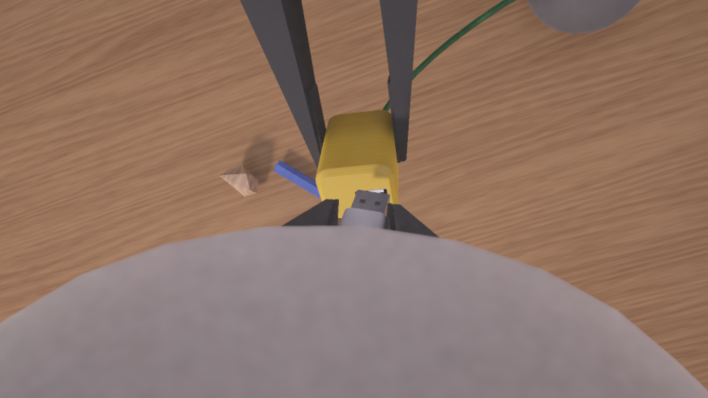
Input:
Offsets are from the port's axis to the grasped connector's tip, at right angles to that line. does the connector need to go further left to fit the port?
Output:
yes
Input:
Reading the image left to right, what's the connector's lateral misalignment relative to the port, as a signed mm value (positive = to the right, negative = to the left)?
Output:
+0.9 mm
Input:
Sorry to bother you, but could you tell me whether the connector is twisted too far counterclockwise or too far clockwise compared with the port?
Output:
Clockwise
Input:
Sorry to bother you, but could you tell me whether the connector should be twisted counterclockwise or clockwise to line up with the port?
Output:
Counterclockwise
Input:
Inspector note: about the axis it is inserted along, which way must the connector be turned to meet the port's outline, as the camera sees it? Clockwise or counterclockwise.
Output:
counterclockwise
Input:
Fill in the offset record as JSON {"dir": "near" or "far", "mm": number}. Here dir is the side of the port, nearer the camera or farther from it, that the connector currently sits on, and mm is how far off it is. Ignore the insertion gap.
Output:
{"dir": "near", "mm": 7.8}
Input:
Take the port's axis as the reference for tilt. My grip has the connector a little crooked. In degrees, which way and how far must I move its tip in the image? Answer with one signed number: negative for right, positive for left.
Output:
11°
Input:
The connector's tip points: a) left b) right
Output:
b
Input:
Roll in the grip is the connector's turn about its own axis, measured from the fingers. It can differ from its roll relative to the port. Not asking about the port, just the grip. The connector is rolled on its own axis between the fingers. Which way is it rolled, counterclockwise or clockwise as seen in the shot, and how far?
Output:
Counterclockwise, 4°
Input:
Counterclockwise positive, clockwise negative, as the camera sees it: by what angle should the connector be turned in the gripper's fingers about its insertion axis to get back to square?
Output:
-4°
